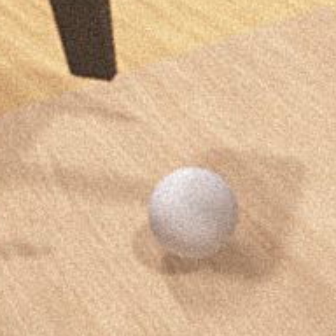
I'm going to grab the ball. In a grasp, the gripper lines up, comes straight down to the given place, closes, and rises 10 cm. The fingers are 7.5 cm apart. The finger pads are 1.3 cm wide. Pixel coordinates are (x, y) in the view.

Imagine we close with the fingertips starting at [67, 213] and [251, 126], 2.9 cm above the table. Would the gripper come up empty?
Yes.
